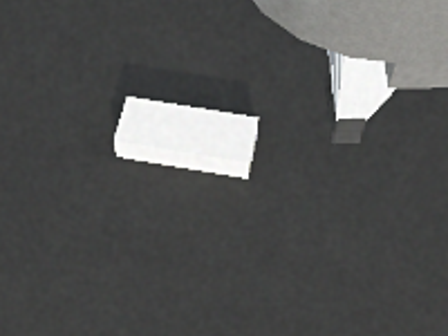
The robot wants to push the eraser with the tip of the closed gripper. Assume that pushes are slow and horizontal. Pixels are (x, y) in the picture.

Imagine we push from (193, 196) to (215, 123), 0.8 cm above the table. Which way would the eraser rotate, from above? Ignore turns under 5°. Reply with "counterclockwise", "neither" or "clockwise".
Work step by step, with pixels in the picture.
In the picture, it goes mostly up.
The center of mass is at (187, 137).
The push's line passes right of the center of mass.
Pushing up, right of the center of mass, turns it counterclockwise.
Answer: counterclockwise
